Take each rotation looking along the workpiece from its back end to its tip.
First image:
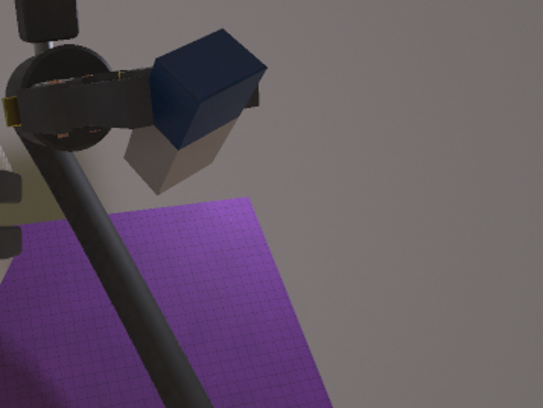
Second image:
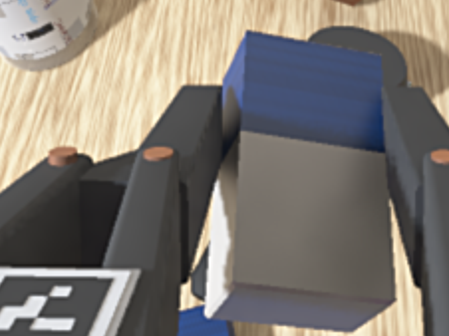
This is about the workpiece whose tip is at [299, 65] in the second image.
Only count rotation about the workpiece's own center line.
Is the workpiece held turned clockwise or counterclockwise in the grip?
clockwise

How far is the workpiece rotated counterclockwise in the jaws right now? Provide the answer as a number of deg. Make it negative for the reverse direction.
-17.9
